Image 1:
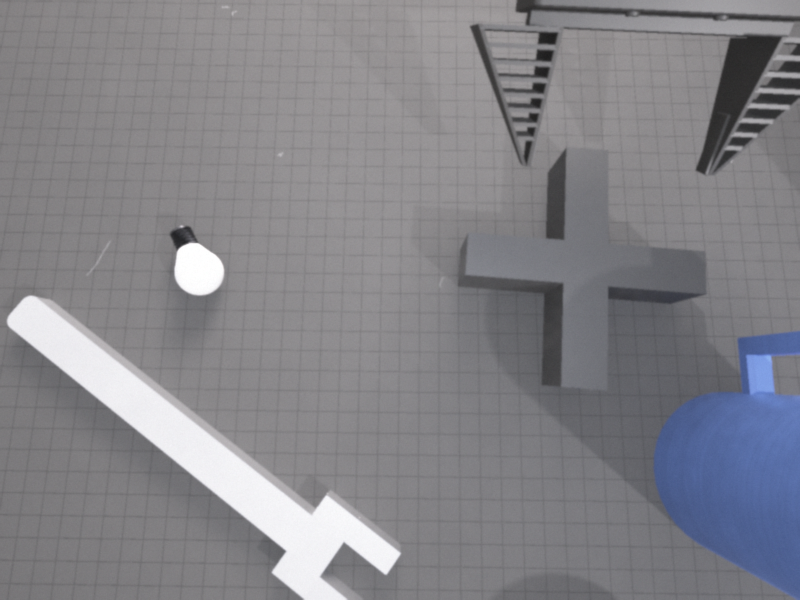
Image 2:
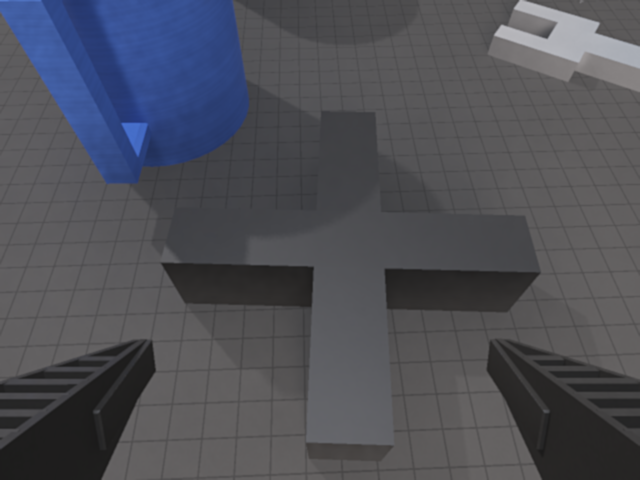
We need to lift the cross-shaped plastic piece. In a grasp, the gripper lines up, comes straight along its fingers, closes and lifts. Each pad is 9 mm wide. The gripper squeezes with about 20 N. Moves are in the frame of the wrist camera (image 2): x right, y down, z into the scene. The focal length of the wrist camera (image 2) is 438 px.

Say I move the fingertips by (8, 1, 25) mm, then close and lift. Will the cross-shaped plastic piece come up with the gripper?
Yes.

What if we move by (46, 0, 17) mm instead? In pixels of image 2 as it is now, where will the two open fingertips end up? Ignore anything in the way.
(339, 339) and (626, 338)
